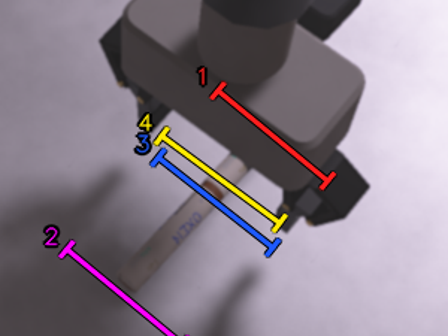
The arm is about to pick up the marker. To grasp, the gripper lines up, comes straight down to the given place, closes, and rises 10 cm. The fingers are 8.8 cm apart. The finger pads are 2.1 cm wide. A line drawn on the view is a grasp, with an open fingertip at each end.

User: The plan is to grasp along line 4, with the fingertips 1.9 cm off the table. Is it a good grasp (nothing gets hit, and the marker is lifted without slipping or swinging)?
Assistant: No
